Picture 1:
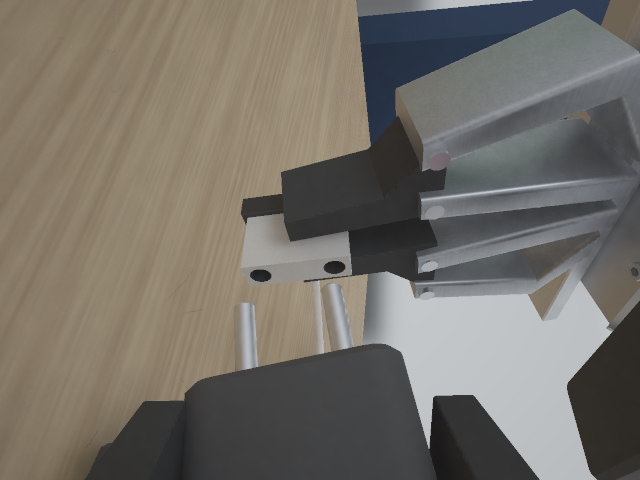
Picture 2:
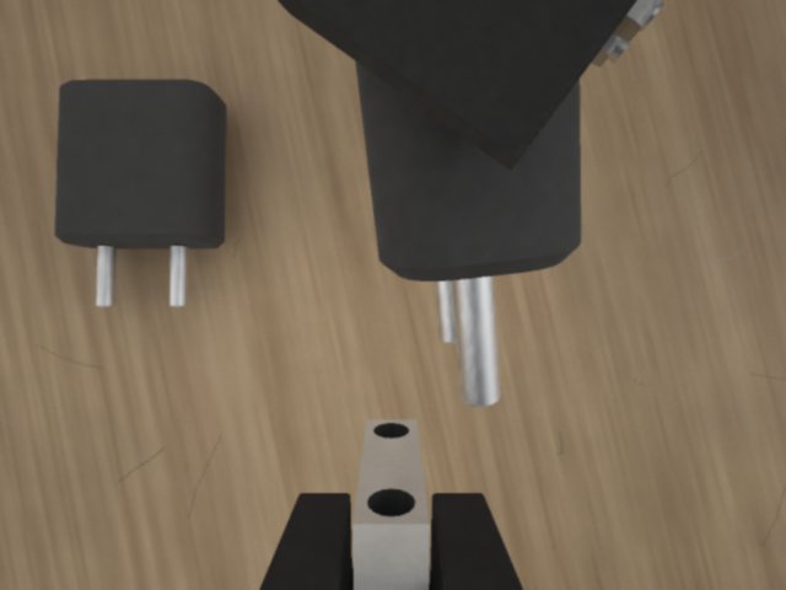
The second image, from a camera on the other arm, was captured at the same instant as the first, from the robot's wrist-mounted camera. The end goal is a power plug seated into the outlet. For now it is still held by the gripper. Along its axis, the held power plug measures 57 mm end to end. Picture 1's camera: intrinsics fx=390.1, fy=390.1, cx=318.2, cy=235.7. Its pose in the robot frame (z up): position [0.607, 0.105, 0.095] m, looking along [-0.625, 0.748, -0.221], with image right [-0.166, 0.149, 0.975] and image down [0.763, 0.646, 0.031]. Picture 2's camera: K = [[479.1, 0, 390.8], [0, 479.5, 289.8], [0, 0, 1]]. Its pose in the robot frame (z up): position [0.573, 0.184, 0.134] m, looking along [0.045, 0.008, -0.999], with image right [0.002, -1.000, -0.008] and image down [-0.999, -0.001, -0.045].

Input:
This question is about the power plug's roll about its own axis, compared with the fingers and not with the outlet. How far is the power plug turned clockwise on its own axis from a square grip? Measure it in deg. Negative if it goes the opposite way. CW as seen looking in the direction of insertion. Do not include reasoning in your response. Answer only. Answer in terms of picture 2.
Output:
-11
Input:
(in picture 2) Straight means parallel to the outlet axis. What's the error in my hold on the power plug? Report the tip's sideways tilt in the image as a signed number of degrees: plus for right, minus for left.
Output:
6°
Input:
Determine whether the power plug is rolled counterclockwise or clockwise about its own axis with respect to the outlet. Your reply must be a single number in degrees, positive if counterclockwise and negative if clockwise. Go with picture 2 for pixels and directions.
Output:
1
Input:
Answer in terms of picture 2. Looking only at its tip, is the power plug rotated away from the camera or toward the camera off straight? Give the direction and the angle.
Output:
Away from the camera, 7°
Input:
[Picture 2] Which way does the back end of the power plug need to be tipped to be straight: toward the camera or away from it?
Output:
The back end needs to be tipped away from the camera.
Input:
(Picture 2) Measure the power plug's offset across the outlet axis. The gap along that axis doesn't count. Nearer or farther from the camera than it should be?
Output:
farther
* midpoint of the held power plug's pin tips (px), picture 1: (287, 296)
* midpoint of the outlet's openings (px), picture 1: (297, 271)
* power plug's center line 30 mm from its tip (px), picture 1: (305, 455)
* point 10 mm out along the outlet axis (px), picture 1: (296, 306)
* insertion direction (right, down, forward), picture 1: [-0.02, -0.75, 0.66]
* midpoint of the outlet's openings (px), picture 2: (391, 460)
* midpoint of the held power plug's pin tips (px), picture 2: (465, 365)
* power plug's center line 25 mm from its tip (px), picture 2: (450, 169)
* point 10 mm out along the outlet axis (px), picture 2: (391, 389)
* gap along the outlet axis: 13.2 mm
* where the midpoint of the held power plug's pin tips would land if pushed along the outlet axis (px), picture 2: (463, 460)
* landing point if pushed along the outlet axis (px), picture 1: (288, 247)
